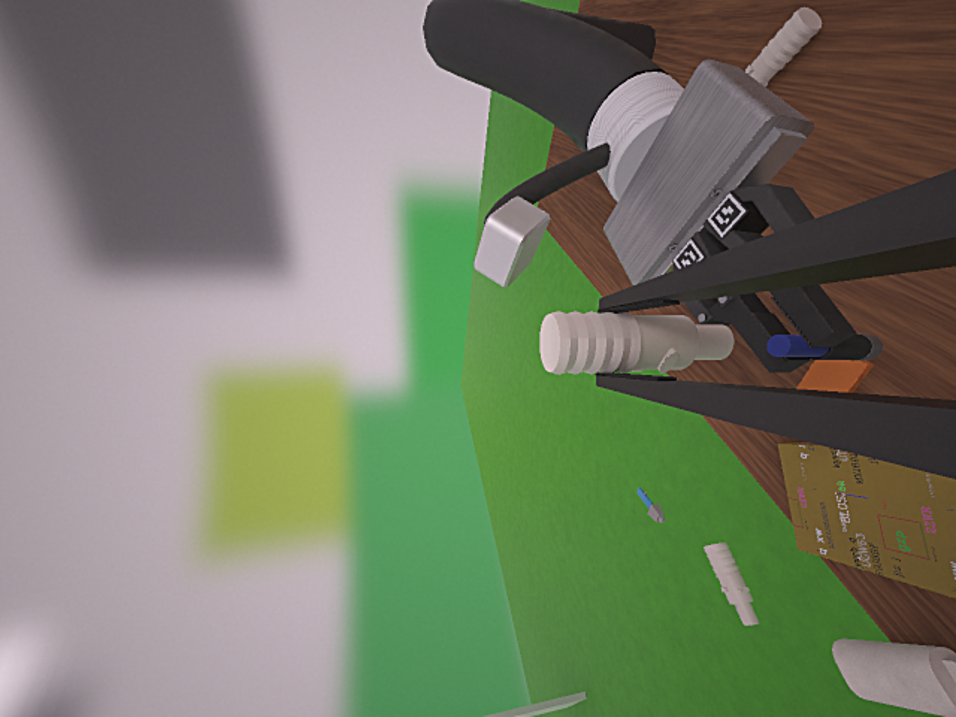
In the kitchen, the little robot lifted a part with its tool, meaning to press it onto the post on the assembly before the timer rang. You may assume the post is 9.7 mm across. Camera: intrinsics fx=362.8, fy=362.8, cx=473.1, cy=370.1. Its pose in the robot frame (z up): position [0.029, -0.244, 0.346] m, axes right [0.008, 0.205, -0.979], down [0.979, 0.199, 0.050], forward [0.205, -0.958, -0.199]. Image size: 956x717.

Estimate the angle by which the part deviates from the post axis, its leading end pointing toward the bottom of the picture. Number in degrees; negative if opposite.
-1
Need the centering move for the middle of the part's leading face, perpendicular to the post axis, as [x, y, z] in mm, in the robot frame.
[0.6, 1.9, -0.1]
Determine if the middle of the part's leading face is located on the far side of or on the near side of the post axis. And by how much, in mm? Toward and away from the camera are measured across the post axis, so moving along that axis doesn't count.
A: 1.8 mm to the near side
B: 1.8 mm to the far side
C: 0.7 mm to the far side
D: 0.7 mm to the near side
B
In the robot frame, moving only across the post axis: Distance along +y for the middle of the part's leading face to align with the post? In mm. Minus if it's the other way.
1.9
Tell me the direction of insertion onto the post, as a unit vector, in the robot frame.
[0.06, -0.05, -1.00]
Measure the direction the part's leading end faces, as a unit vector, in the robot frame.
[0.02, 0.06, -1.00]
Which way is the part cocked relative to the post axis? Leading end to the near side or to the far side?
Near side
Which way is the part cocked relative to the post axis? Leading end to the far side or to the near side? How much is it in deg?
7 deg to the near side
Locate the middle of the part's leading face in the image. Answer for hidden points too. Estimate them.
[719, 342]
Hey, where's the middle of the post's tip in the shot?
[778, 345]
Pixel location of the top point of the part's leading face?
[720, 324]
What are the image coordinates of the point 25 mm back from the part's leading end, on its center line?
[664, 342]
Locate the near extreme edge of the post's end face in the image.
[790, 345]
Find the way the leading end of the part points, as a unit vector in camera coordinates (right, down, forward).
[0.99, -0.01, 0.14]
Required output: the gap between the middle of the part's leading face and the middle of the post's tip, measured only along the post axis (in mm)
30.0
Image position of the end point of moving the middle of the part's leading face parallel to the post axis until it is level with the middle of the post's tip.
[774, 343]
